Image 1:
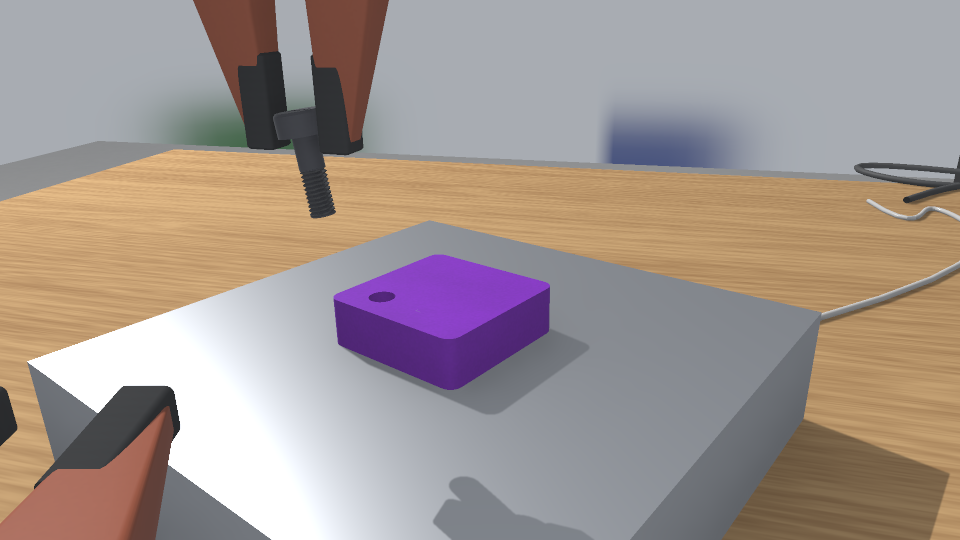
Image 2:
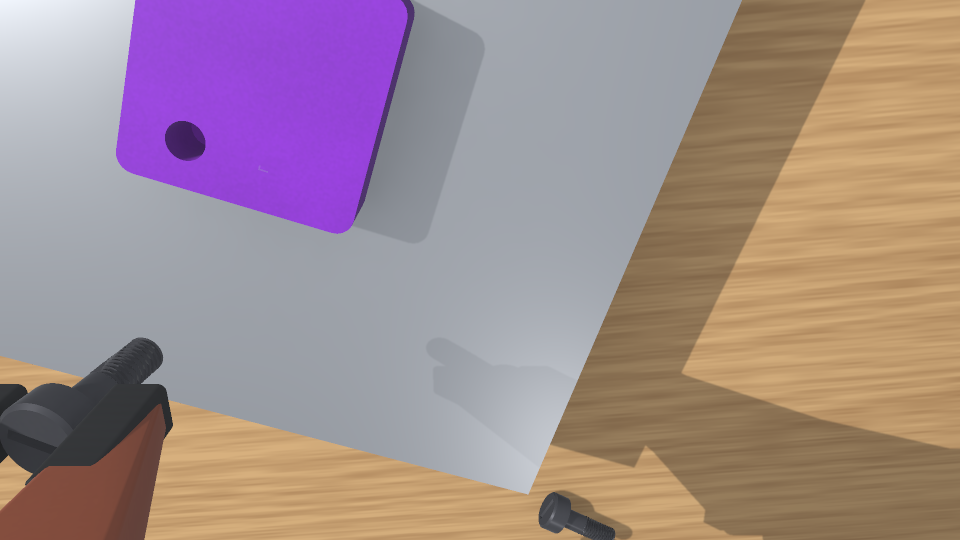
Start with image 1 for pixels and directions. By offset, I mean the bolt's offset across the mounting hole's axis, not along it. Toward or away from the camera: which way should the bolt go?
Away from the camera
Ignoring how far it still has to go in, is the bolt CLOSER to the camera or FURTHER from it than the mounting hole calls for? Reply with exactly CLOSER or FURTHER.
CLOSER
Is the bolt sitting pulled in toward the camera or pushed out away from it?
Pulled in toward the camera, 24 mm.
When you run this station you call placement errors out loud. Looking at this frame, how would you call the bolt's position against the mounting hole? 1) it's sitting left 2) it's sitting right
1
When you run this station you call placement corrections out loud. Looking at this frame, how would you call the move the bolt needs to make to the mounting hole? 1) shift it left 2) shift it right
2
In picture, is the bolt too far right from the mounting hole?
No
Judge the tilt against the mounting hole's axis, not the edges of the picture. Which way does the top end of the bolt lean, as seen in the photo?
Left
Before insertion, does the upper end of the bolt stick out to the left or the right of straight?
left
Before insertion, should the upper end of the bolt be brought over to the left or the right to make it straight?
right
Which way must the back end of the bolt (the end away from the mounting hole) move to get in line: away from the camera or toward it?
Toward it
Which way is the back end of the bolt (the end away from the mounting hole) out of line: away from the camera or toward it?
Away from the camera
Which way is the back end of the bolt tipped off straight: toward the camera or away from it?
The back end is tipped away from the camera.
